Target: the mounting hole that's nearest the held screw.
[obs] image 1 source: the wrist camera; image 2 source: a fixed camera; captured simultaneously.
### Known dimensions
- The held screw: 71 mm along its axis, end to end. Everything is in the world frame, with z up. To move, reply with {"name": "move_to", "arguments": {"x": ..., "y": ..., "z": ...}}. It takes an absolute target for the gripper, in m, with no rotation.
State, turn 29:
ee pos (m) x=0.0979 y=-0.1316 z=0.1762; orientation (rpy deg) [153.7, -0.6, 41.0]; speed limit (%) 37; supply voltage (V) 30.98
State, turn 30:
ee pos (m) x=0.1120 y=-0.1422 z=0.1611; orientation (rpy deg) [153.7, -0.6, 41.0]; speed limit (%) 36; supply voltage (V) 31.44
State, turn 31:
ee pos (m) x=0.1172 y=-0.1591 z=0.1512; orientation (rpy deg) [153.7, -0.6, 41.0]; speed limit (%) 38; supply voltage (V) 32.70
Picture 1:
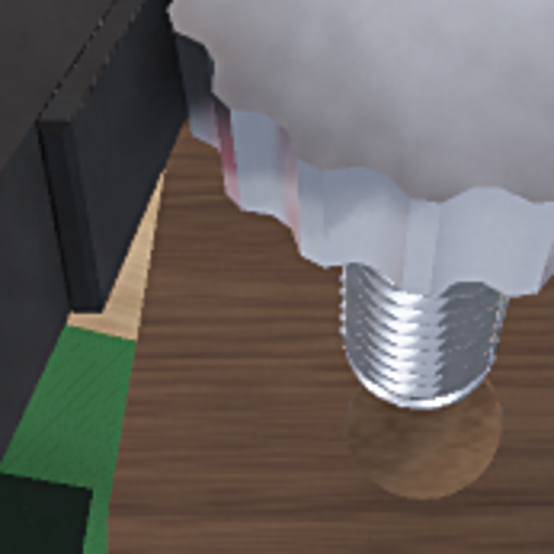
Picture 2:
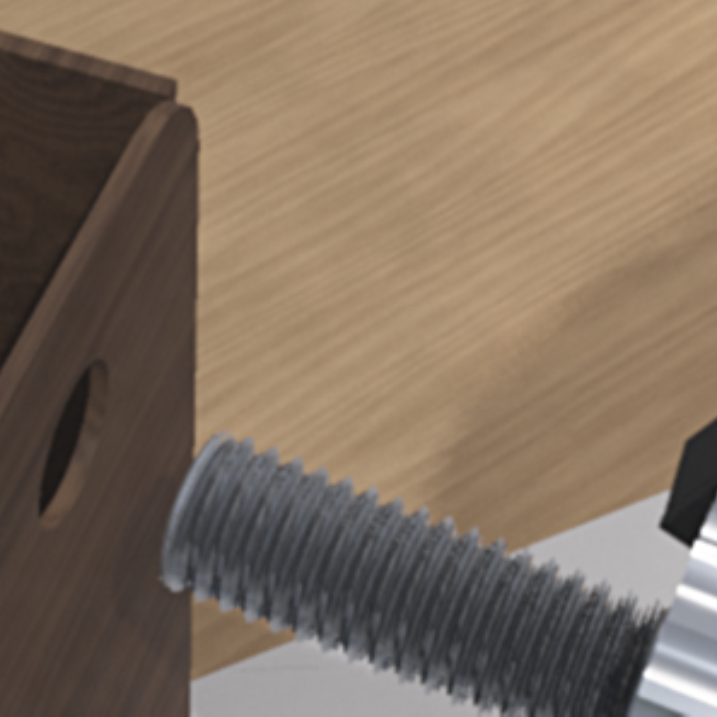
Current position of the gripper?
x=0.1172 y=-0.1591 z=0.1512
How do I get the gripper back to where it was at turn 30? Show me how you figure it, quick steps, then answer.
Now at x=0.1172 y=-0.1591 z=0.1512
Move by x=-0.0052 y=0.0169 z=0.0099
x: 0.1172 - 0.0052 = 0.1120
y: -0.1591 + 0.0169 = -0.1422
z: 0.1512 + 0.0099 = 0.1611
Answer: {"name": "move_to", "arguments": {"x": 0.1120, "y": -0.1422, "z": 0.1611}}
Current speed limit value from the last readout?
38%
